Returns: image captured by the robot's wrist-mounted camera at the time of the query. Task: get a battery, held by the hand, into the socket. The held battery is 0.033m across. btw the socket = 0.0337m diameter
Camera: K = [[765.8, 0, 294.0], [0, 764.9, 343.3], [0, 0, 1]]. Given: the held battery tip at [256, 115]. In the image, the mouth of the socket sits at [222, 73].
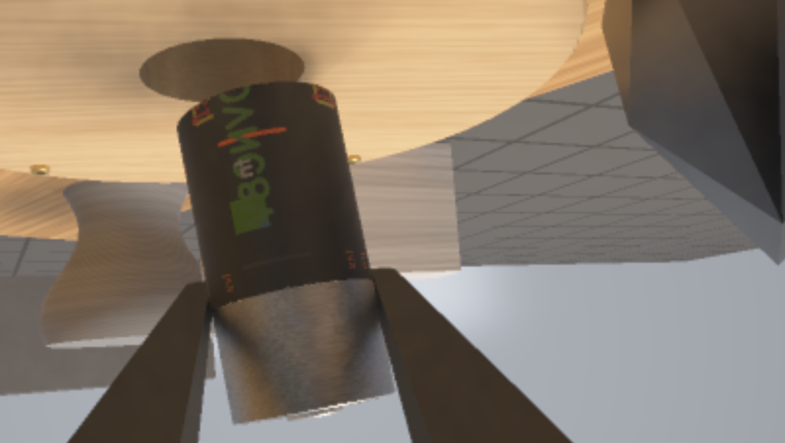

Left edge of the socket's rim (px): [140, 78]
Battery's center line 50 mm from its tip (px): [303, 355]
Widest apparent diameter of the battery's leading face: 162 px
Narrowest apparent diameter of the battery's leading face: 59 px
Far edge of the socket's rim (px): [226, 102]
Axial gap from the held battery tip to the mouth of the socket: 9.2 mm
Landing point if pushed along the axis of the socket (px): [253, 71]
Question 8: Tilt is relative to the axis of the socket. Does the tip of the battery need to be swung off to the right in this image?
Yes.
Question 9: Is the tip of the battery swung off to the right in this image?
No.
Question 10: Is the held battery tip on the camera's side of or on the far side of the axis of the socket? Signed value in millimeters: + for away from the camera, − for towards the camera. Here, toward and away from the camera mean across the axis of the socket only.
-0.3
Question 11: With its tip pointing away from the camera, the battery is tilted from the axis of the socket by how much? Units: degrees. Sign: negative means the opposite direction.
2.3
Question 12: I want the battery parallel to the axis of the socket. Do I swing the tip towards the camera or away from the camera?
Towards
